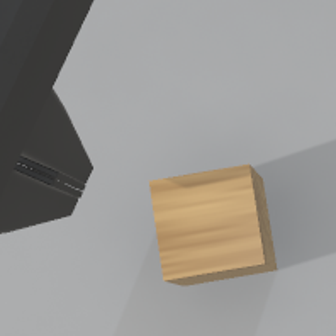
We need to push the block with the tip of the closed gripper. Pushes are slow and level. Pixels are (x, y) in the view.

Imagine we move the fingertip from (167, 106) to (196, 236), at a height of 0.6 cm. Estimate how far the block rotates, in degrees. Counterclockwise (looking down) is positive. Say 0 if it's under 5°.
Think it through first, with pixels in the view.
In the view, it goes mostly down.
The center of mass is at (215, 227). Projected to the push's height, it's at (221, 230).
The push's line passes left of the center of mass.
Pushing down, left of the center of mass, turns it counterclockwise.
Answer: 57
